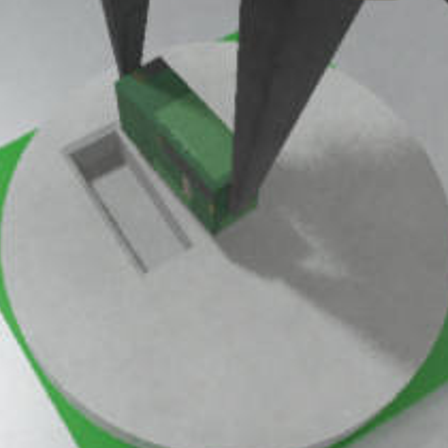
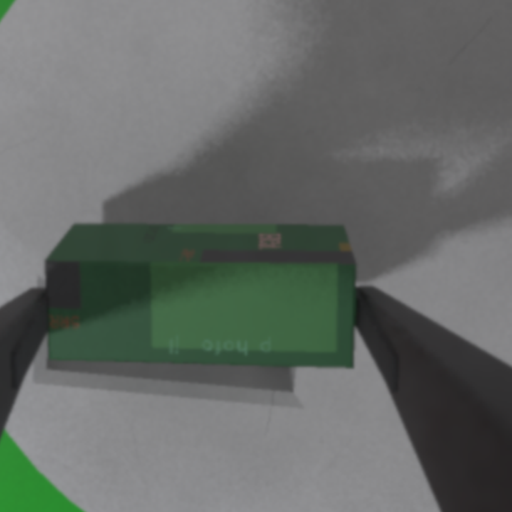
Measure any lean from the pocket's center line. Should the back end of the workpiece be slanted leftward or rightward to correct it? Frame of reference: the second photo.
It should be slanted rightward.
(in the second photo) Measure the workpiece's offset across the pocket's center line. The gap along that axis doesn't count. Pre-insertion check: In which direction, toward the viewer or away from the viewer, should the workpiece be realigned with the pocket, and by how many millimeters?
Away from the viewer, 15.8 mm
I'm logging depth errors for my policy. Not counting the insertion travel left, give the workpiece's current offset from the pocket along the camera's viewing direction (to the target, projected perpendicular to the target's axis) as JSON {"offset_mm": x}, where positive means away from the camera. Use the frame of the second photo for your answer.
{"offset_mm": -15.8}
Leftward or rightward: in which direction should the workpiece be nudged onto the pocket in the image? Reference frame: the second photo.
Leftward
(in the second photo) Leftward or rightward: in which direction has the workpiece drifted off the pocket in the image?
Rightward
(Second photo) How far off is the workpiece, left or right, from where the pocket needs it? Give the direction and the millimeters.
5.4 mm right
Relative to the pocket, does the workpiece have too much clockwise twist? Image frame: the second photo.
No.
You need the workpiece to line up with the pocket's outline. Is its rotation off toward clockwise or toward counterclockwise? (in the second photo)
It's off toward counterclockwise.
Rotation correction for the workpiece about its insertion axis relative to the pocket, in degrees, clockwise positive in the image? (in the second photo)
+5
